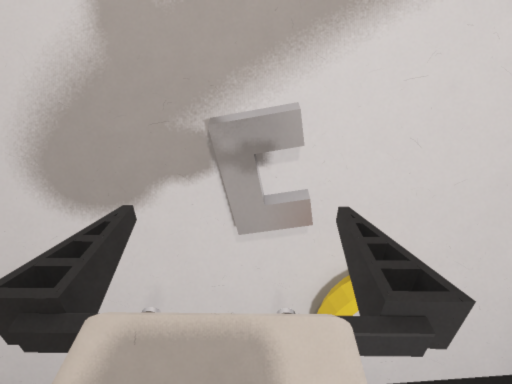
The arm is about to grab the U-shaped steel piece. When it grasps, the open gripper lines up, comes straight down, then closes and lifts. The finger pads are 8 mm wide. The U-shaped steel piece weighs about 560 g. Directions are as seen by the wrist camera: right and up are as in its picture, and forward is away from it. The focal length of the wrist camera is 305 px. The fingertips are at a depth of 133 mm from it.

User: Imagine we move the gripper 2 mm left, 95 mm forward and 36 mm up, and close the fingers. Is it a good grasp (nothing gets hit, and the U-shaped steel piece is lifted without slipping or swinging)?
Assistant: Yes.

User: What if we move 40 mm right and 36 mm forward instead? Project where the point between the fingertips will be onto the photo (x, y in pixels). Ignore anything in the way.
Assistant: (312, 208)

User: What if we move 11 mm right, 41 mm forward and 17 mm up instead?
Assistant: (259, 177)
